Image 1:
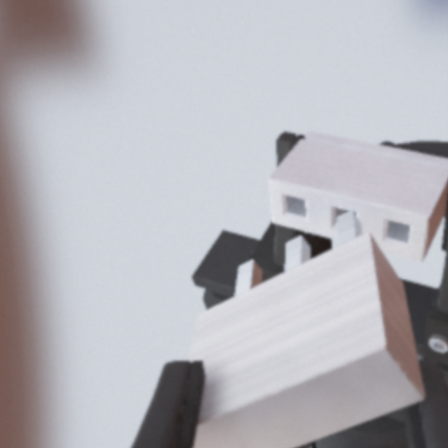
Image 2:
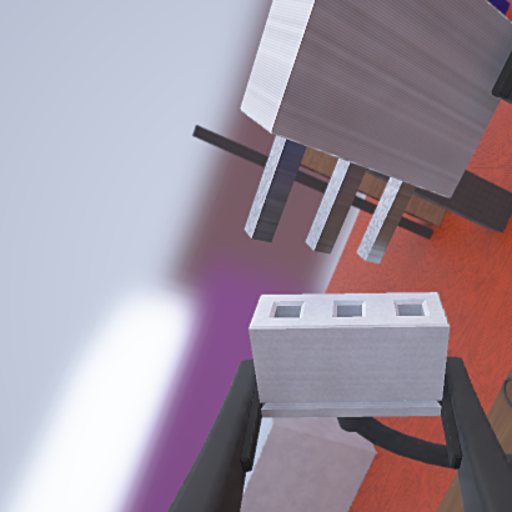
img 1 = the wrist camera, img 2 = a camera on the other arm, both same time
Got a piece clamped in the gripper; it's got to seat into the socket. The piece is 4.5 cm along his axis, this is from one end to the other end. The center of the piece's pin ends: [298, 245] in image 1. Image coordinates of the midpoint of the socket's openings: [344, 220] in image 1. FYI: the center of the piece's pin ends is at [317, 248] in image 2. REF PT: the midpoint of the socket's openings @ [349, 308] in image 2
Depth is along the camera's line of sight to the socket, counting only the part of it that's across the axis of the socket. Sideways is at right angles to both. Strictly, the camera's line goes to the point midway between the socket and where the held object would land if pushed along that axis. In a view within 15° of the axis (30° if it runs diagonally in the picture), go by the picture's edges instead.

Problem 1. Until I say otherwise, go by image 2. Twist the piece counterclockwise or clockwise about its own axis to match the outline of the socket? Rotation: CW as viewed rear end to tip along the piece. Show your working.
Across its tip, its midline runs from [247, 233] to [374, 259]
Matched to the socket, that would run from [245, 218] to [386, 275]
So it's rolled about 31° counterclockwise
Answer: clockwise
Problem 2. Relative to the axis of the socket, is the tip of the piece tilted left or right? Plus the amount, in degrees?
24° left
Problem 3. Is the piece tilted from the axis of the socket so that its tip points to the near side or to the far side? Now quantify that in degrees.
4° to the near side
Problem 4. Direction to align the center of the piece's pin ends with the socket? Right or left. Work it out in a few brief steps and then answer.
Tip at [317, 248], socket at [349, 308]
Gap along the axis ≈ 12.3 mm
Pushed straight in, it lands at [321, 306]
Its miss has a component of 27.9 px left
Scale that way ≈ 5.14 px/mm
Offset = 27.9 / 5.14 = 5.4 mm
Answer: right
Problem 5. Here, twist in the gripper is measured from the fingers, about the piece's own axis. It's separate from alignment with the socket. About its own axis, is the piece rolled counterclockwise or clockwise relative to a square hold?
counterclockwise
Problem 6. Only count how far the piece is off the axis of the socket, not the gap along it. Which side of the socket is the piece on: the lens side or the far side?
the far side
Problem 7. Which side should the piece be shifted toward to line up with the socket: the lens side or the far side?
the lens side
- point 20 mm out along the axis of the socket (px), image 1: [307, 278]
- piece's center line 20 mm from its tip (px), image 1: [297, 308]
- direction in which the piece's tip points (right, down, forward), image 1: [0.01, -0.62, 0.79]
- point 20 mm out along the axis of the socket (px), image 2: [347, 208]
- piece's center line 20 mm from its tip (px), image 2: [361, 141]
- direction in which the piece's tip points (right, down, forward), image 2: [-0.40, 0.84, 0.36]
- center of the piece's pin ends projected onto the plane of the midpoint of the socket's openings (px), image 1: [321, 211]
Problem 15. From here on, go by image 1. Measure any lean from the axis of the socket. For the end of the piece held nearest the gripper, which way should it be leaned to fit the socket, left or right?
left
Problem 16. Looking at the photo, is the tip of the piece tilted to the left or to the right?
To the left.
